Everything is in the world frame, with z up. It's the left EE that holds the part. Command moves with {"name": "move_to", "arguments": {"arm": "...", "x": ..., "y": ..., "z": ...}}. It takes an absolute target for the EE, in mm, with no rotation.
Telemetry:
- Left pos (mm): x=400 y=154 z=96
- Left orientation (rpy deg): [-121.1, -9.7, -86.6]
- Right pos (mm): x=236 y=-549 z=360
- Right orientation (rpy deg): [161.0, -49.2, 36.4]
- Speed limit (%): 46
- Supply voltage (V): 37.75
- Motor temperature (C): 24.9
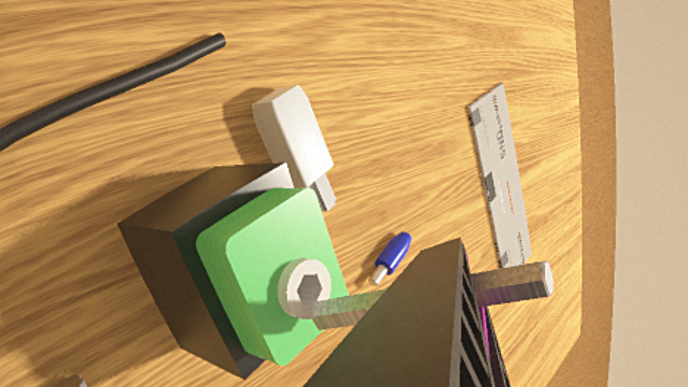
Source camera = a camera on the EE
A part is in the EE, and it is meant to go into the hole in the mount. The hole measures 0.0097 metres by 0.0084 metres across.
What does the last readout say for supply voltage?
37.75 V

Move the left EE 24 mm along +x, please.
{"name": "move_to", "arguments": {"arm": "left", "x": 424, "y": 154, "z": 96}}

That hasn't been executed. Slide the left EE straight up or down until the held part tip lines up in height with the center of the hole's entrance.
{"name": "move_to", "arguments": {"arm": "left", "x": 400, "y": 154, "z": 94}}
